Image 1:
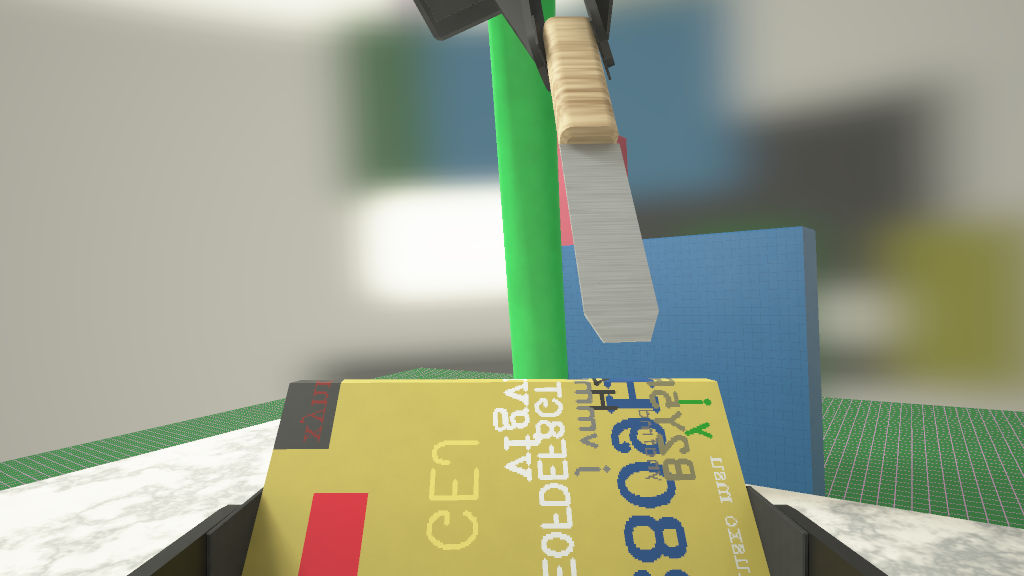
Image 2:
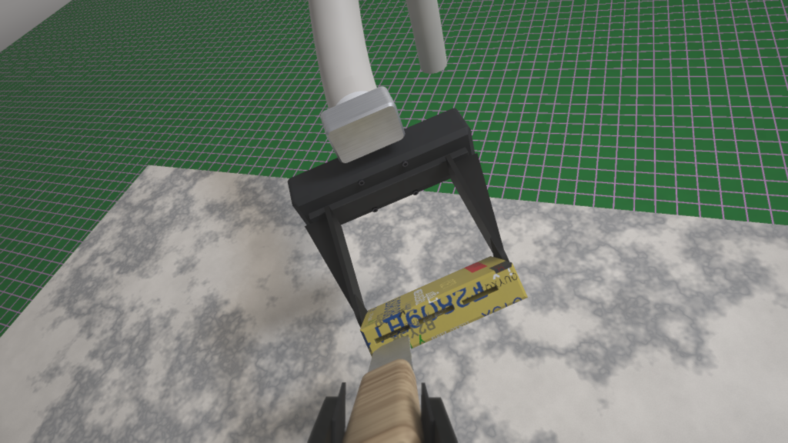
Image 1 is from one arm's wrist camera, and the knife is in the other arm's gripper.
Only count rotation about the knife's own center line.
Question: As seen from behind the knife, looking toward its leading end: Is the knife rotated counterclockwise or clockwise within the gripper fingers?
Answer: counterclockwise
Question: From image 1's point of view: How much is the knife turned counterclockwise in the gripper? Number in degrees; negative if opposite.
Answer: -24
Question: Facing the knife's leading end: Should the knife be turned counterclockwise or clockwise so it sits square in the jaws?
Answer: counterclockwise
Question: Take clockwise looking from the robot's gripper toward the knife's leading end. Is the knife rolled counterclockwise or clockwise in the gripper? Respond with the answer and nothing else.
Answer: counterclockwise
